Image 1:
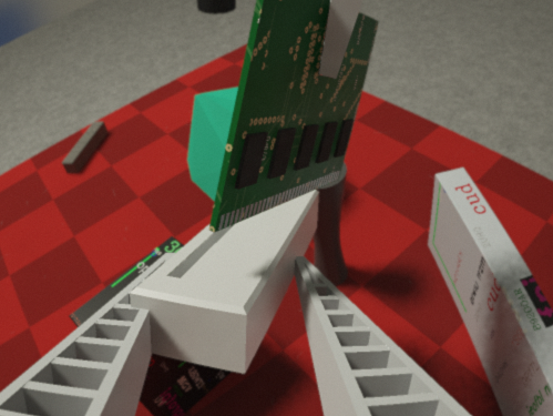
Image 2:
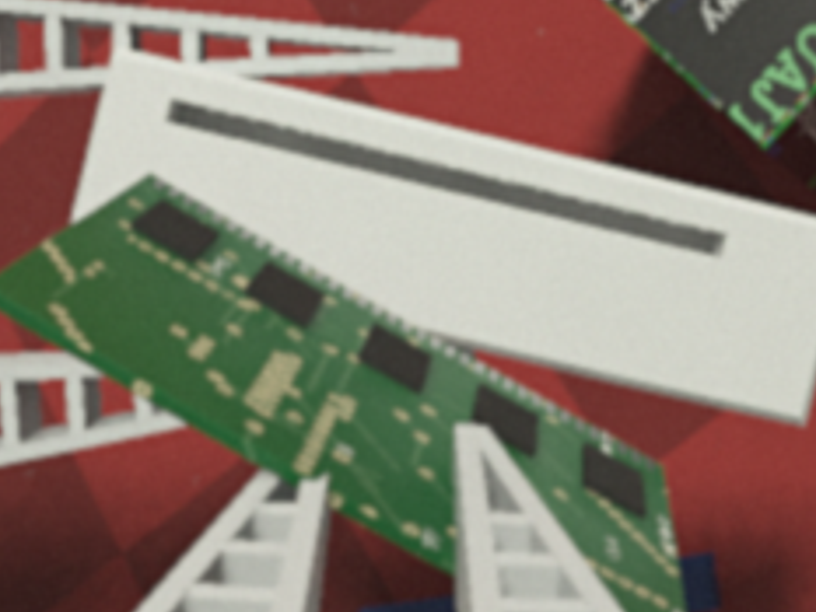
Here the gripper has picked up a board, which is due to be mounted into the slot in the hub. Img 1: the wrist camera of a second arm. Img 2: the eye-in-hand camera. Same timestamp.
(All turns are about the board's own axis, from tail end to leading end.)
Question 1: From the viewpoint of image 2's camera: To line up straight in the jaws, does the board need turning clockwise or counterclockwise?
Counterclockwise
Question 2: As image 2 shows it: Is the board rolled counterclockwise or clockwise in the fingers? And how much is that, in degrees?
Clockwise, 27°
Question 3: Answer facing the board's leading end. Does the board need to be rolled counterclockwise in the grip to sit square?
No
